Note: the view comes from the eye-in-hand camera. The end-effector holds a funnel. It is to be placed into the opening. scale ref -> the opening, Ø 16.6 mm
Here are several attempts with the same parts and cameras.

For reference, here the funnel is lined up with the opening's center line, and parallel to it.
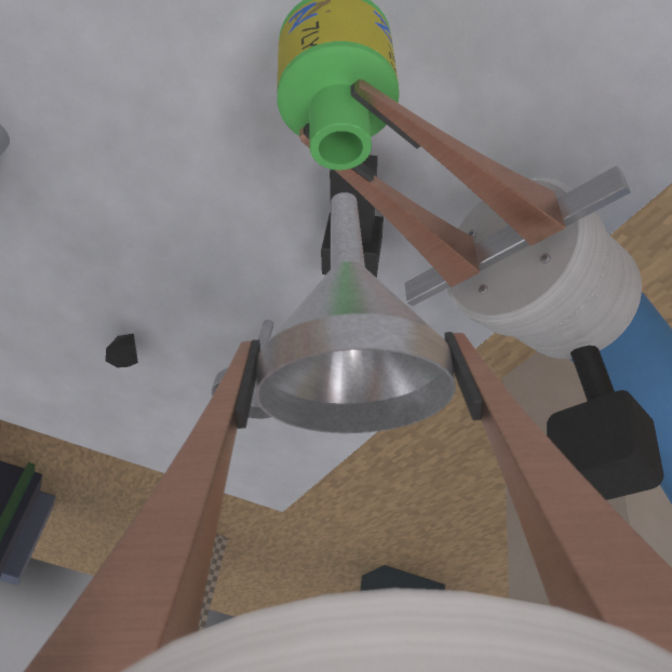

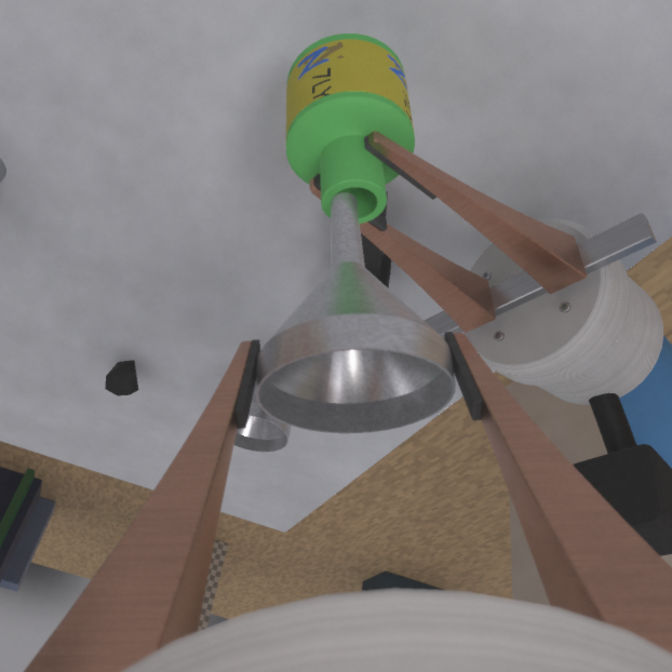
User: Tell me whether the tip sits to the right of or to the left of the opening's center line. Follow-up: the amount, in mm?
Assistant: left, 3.5 mm

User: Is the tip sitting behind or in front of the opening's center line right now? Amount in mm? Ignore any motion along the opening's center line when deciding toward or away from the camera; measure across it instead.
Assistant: in front, 2.6 mm

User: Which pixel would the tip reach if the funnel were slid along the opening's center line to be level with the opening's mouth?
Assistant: (343, 199)

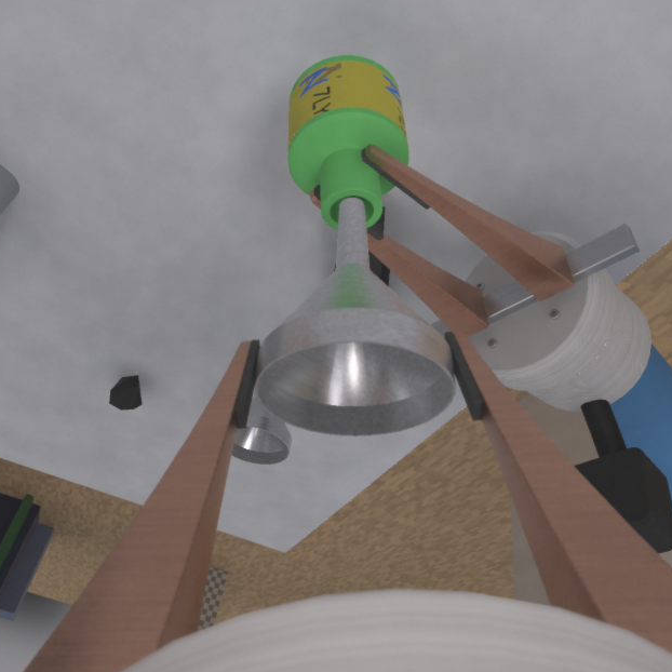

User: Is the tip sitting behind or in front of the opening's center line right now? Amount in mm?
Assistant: in front, 11.5 mm

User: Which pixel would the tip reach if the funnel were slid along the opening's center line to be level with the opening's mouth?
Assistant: (350, 189)

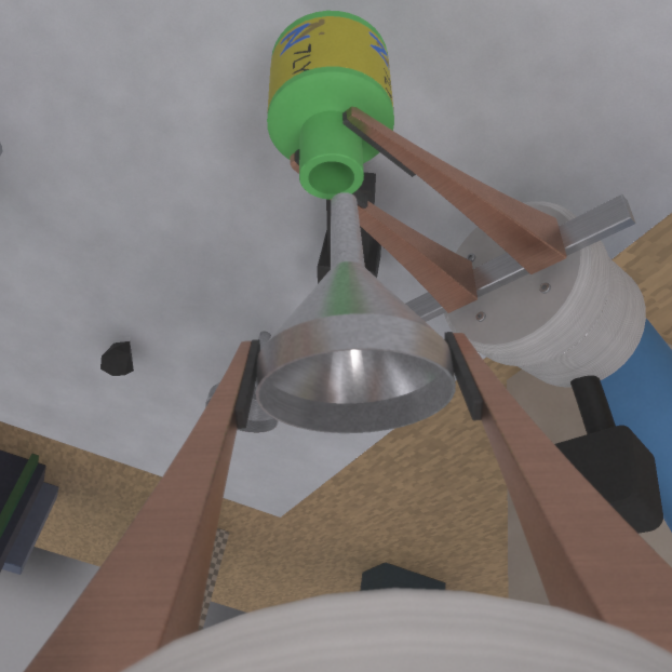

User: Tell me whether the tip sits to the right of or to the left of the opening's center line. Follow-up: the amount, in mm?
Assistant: right, 4.2 mm

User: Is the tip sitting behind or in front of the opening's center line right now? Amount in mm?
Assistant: behind, 0.6 mm

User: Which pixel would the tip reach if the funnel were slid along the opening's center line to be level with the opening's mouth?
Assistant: (343, 179)

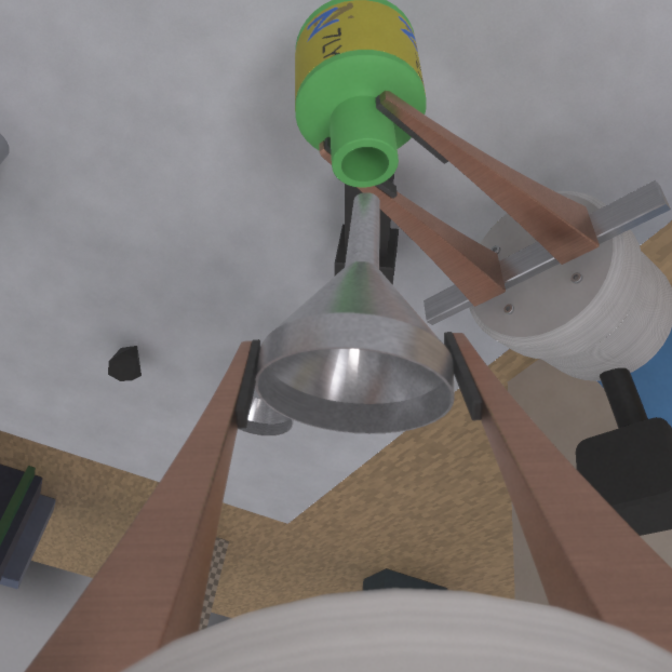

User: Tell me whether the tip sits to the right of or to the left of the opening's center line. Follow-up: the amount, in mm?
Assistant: left, 0.5 mm

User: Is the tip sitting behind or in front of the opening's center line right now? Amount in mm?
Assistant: behind, 7.9 mm

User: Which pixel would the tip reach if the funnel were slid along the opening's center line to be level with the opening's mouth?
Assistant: (365, 181)

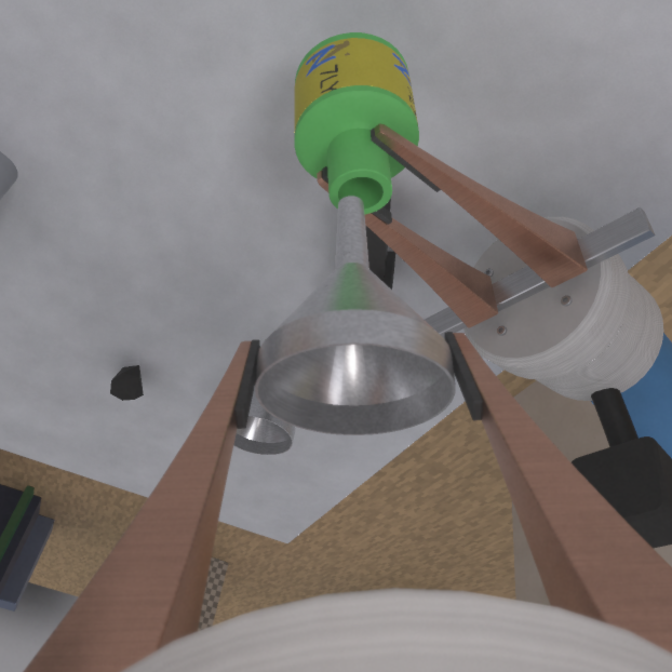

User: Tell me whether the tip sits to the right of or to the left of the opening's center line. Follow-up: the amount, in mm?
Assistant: left, 3.7 mm

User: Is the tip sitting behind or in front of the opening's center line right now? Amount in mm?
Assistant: in front, 3.7 mm

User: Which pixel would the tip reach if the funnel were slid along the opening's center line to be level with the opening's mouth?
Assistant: (349, 187)

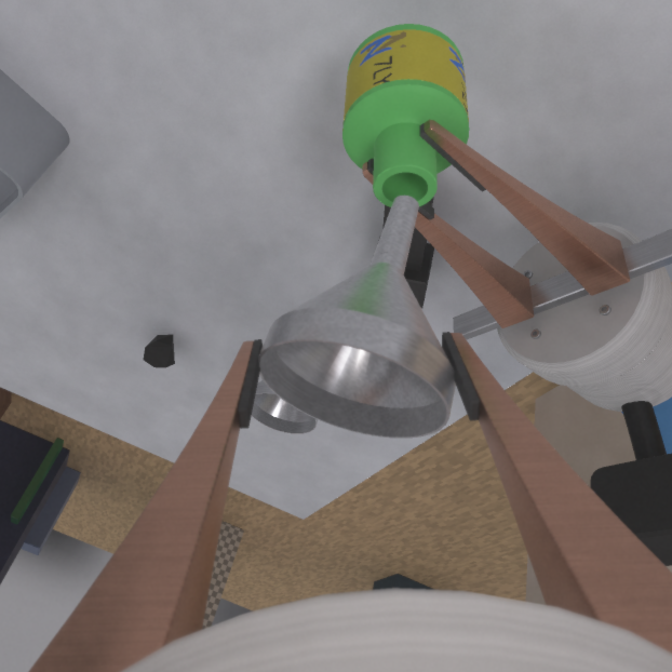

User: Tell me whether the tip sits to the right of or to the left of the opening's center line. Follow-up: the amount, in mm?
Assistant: right, 0.4 mm

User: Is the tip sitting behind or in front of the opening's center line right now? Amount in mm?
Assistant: in front, 5.3 mm

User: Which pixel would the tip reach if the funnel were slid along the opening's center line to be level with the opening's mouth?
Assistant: (406, 178)

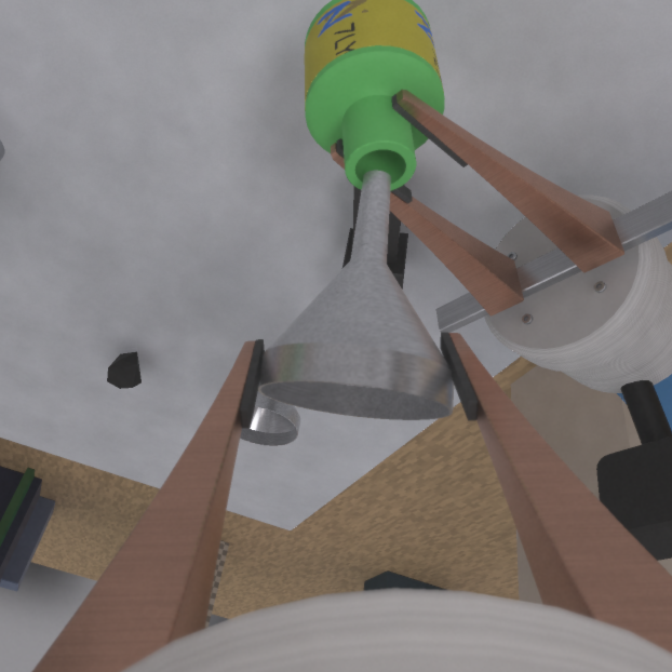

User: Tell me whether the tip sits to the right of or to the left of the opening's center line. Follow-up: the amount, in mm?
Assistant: left, 1.3 mm

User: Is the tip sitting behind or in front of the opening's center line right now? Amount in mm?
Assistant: behind, 2.3 mm

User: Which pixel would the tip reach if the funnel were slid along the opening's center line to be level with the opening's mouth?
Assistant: (376, 174)
